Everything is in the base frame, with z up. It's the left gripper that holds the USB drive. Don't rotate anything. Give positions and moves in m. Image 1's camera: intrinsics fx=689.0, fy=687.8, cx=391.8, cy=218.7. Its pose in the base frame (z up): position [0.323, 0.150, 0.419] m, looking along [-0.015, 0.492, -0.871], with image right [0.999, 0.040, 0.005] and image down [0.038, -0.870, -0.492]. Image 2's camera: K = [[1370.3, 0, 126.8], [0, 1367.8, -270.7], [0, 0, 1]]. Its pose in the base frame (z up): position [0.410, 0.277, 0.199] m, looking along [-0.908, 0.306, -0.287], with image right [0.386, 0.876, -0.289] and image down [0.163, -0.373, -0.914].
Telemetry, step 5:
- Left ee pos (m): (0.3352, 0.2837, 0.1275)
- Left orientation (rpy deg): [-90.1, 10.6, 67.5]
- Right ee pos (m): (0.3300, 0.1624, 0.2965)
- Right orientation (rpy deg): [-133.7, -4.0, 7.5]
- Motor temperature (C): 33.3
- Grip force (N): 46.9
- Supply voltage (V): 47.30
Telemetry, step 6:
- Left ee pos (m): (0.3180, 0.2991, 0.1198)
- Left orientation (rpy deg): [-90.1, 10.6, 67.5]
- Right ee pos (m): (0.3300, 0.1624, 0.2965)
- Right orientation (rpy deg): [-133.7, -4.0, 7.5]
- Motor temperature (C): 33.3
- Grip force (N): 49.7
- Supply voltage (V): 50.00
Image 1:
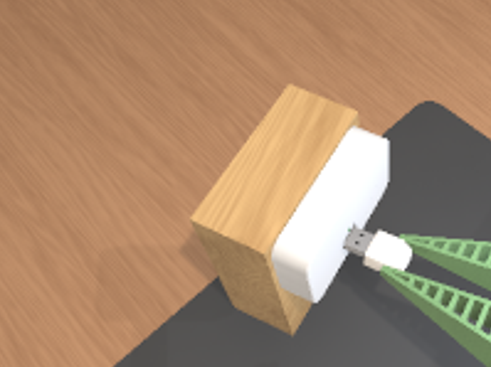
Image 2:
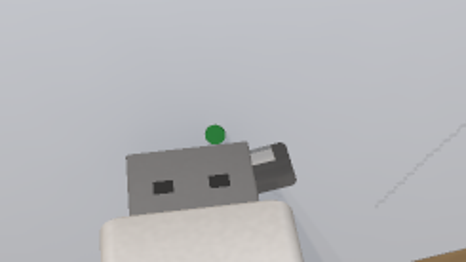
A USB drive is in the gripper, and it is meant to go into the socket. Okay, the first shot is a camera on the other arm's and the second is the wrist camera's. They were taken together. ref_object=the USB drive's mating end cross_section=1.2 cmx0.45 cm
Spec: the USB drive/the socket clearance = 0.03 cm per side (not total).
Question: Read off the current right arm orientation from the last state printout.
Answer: [-133.7, -4.0, 7.5]
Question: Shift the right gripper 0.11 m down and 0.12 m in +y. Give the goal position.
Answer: (0.3300, 0.2824, 0.1865)
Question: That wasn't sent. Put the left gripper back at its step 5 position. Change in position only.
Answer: (0.0172, -0.0154, 0.0077)
